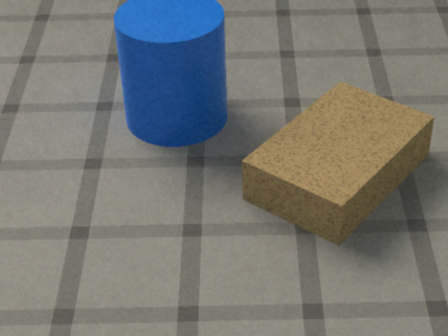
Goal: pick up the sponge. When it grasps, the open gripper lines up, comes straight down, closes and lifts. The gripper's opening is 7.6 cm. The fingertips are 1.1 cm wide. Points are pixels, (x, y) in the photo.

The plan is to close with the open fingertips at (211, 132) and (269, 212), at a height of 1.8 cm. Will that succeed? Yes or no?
No
